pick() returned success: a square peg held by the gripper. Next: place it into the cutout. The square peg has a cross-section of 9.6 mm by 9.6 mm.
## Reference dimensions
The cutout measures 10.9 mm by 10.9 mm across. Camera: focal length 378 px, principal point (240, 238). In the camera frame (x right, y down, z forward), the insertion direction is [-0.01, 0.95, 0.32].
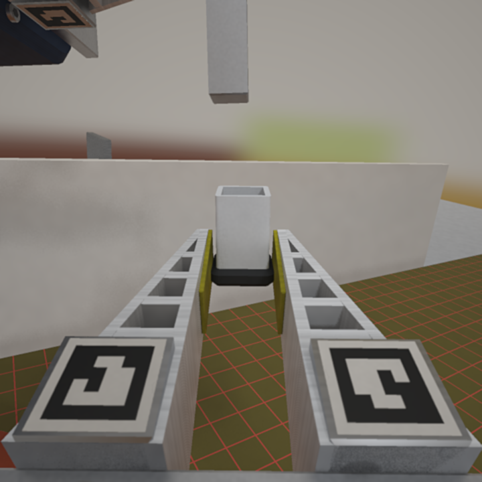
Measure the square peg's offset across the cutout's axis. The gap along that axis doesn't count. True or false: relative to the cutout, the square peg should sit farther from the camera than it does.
False
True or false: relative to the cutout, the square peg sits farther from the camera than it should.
True
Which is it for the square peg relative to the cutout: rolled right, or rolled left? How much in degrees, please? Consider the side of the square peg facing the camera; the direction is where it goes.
left, 2 deg
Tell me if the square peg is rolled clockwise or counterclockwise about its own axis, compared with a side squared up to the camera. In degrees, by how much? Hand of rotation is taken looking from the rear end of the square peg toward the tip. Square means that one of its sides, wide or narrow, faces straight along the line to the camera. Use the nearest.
clockwise, 4 deg
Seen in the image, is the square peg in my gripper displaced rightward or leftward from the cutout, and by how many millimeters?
Leftward, 3.5 mm
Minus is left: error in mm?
-3.5 mm
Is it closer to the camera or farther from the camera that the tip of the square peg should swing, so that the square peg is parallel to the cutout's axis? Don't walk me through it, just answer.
farther
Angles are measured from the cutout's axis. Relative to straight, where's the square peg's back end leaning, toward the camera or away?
It's leaning away from the camera.
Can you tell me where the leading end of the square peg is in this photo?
(229, 99)
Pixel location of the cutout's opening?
(243, 190)
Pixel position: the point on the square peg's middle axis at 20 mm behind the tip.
(227, 16)
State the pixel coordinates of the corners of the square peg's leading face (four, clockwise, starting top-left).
(210, 95), (246, 94), (247, 103), (214, 103)
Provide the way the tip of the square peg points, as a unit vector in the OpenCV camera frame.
[0.02, 0.99, 0.12]
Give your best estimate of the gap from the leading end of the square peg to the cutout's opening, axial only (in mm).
22.5 mm
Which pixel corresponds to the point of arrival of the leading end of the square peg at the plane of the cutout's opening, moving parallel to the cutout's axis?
(229, 186)
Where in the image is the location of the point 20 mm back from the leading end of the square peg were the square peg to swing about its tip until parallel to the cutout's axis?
(229, 10)
